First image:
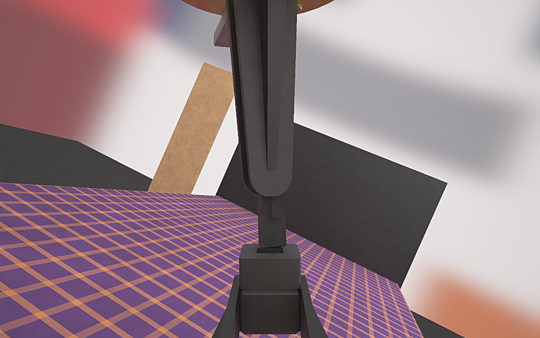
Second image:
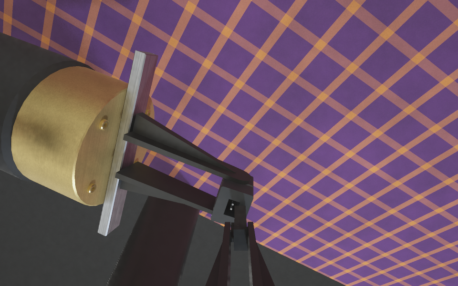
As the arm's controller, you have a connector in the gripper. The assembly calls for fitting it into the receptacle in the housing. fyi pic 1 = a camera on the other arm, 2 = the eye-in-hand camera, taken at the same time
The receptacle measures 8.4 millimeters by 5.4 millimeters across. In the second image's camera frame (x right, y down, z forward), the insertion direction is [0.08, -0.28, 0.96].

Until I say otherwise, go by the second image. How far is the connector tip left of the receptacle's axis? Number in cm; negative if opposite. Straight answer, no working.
-0.41
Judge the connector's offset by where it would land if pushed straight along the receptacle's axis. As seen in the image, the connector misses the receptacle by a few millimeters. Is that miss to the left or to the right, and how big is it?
To the right, 4.1 mm
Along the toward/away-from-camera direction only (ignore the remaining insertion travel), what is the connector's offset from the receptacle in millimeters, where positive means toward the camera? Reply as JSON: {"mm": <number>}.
{"mm": -1.7}
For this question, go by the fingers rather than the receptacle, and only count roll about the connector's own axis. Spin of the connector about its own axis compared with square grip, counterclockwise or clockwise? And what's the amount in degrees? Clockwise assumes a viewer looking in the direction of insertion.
0 degrees
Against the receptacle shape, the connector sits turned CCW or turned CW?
CCW
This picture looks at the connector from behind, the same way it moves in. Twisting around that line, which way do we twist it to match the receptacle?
Clockwise.
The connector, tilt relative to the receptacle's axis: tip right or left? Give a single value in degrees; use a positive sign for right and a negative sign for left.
-3
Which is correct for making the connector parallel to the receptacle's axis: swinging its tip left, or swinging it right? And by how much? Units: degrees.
3 degrees right
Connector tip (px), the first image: (272, 245)
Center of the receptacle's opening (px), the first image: (269, 250)
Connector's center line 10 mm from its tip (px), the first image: (271, 215)
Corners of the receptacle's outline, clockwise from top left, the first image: (257, 248), (282, 248), (283, 253), (256, 253)
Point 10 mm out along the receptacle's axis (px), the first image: (269, 219)
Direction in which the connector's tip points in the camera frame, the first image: [0.03, 1.00, 0.01]
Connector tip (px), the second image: (240, 213)
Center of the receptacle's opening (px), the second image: (231, 208)
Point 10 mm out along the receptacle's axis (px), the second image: (230, 220)
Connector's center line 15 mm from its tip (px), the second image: (240, 231)
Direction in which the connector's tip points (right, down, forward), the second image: [0.03, -0.27, 0.96]
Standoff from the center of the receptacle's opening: 0.03 cm
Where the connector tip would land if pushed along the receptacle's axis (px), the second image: (240, 212)
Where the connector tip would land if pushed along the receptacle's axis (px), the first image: (272, 246)
